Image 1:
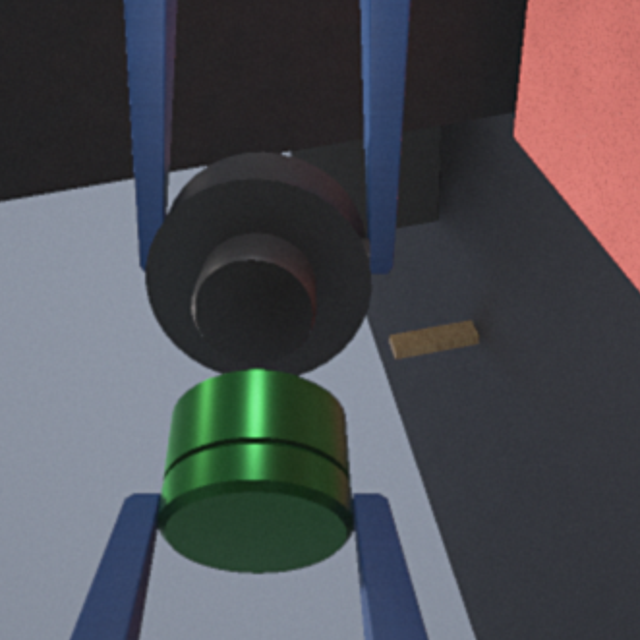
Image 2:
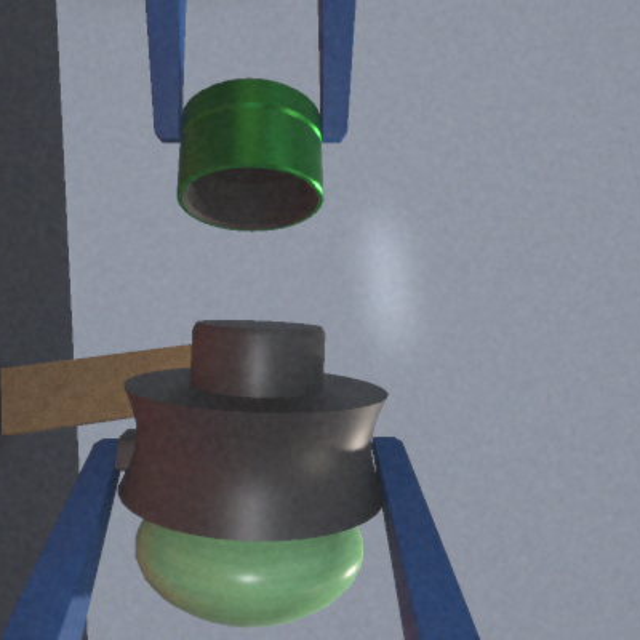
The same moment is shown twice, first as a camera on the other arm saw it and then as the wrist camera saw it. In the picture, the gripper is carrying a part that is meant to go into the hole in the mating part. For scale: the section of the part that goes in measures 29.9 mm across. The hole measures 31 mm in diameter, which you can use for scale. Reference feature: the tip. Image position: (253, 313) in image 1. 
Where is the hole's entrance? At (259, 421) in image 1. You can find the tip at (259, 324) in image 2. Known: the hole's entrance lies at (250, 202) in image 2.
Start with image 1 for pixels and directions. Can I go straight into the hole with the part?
Not yet. Tilt the part's tail end 4 deg left and 19 deg closer to the camera, pivoting on its tip. Move the part 2.2 mm right and 0.9 mm closer to the camera. Then guide it straight in.

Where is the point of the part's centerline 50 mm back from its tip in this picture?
(267, 231)

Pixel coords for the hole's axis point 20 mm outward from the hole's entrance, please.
(261, 345)

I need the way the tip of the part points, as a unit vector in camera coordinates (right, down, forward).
[-0.05, 0.42, -0.91]

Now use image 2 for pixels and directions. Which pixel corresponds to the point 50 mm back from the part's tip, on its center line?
(249, 551)

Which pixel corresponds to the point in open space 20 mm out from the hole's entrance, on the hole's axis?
(249, 279)

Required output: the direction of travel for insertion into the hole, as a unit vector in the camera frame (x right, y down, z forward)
[-0.01, -0.93, 0.37]

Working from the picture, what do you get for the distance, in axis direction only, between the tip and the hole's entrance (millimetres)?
30.4 mm

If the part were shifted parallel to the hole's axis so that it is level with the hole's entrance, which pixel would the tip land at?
(260, 203)

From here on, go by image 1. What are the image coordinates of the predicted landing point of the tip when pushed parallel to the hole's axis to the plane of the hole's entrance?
(248, 424)

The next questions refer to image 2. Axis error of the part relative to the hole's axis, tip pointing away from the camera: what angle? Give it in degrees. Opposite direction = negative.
-19

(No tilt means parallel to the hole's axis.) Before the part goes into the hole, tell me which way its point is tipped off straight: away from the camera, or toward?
Toward
